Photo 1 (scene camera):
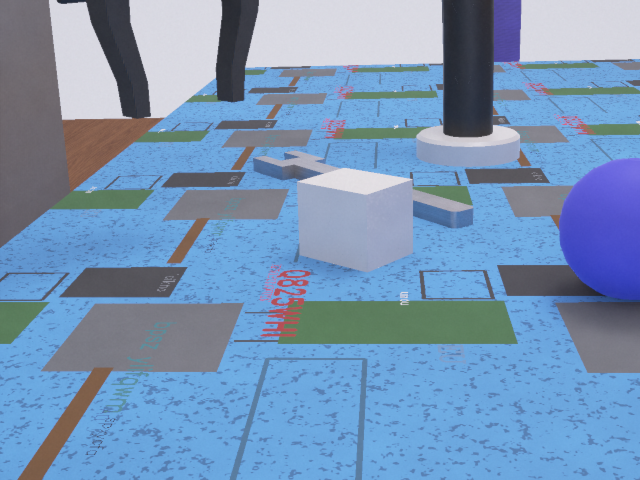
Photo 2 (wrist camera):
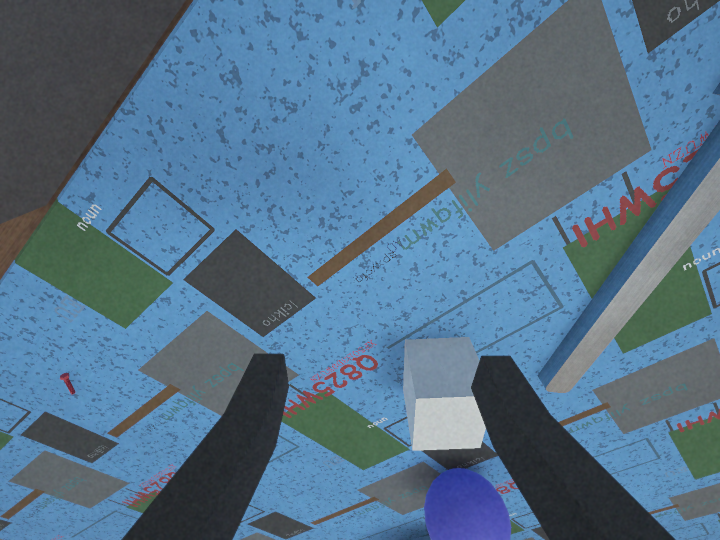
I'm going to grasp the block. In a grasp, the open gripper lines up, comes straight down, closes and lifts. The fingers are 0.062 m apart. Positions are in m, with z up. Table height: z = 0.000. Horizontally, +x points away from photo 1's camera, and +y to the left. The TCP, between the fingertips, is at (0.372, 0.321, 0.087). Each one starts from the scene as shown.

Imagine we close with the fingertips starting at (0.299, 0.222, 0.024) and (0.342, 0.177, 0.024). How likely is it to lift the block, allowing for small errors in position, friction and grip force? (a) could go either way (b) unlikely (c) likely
c

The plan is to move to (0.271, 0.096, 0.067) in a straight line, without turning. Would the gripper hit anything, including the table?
No

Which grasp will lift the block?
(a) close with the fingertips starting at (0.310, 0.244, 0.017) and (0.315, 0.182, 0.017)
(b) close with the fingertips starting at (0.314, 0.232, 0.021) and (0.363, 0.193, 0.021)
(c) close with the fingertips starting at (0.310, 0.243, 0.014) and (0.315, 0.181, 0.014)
(b)

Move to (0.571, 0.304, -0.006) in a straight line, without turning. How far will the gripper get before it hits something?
About 0.180 m

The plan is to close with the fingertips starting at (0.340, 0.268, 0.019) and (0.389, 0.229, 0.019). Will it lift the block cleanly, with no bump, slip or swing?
No

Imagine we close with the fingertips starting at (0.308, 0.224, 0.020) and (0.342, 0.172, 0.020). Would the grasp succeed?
Yes.

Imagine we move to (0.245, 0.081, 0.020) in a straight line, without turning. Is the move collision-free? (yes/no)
no

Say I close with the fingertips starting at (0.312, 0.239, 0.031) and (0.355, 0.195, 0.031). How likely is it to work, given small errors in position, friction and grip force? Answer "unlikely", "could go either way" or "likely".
likely

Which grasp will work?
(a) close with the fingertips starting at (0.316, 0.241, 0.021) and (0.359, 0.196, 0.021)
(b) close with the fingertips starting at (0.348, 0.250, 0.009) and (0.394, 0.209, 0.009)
(a)

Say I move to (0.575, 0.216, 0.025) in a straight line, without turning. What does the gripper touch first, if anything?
Nothing
